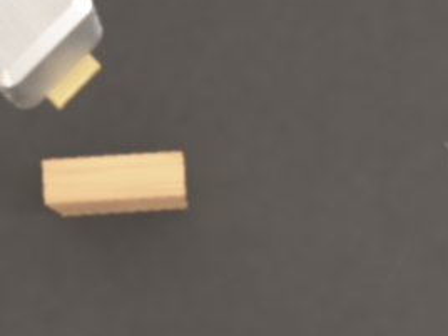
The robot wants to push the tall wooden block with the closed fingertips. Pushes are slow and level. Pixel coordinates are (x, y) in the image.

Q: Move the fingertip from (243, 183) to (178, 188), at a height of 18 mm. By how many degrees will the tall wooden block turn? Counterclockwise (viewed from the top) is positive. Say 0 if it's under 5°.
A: 0
